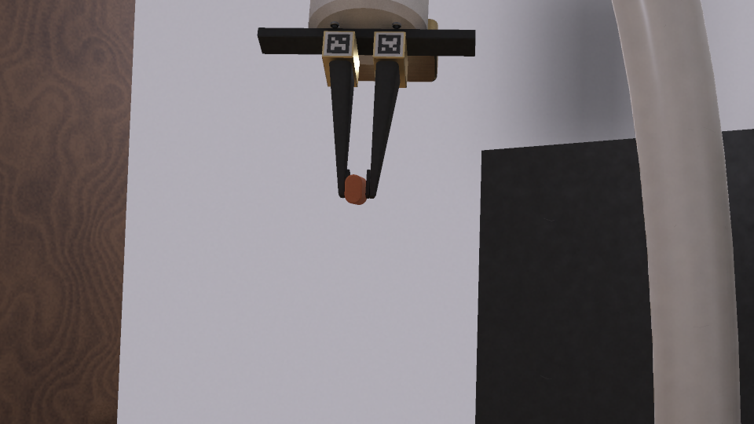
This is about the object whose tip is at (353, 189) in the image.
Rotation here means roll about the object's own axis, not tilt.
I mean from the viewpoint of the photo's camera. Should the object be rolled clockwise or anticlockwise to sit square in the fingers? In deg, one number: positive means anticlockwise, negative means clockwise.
0.0
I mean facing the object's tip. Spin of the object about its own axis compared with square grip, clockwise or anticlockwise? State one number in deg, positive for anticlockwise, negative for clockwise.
0.0
